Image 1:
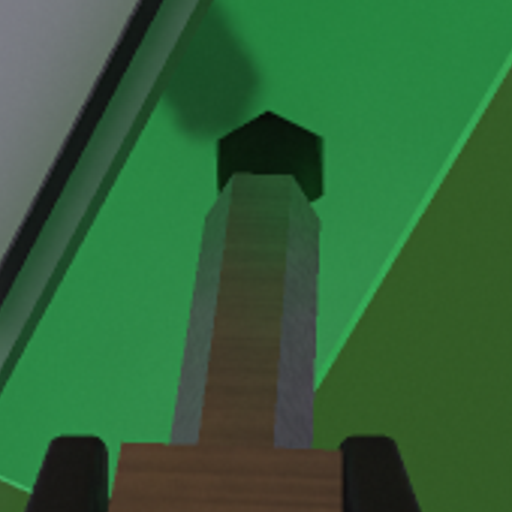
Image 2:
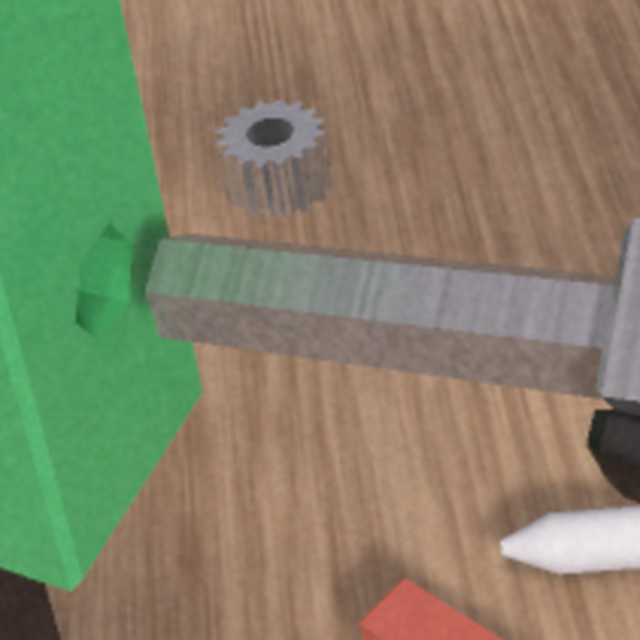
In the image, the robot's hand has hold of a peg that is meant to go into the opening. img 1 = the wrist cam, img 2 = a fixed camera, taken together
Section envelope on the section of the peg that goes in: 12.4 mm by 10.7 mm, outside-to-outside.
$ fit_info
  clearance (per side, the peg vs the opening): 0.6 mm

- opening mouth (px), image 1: x=270, y=168
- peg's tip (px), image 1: x=262, y=218
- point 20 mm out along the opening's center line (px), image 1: x=274, y=238
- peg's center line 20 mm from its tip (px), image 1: x=252, y=319
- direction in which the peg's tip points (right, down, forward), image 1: [0.07, -0.42, 0.90]
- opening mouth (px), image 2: x=104, y=282
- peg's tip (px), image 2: x=175, y=284
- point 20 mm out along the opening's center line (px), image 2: x=263, y=320
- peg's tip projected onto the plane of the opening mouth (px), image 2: x=100, y=267
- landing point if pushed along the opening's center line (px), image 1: x=261, y=185
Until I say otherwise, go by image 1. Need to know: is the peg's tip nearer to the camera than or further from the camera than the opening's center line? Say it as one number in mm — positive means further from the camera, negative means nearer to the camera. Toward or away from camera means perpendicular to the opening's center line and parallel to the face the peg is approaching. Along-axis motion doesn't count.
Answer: 2.0
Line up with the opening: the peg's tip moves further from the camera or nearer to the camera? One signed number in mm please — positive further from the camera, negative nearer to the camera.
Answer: -2.0
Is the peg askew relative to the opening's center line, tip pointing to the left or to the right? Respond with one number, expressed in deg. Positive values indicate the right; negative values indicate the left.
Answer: 4
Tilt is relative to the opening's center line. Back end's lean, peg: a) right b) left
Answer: b
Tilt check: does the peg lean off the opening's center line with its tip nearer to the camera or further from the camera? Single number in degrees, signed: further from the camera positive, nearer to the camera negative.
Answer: -7
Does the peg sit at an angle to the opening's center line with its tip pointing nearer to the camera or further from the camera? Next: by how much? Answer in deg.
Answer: nearer, 7°
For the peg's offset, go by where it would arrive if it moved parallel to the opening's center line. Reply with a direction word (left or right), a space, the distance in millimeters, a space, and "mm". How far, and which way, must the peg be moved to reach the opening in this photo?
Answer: right 1.1 mm
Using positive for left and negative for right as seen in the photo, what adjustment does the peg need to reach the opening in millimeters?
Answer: -1.1 mm
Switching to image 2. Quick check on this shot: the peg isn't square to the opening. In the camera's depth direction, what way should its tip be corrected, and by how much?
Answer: Toward the camera, 6°
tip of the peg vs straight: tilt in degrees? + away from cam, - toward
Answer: +6°
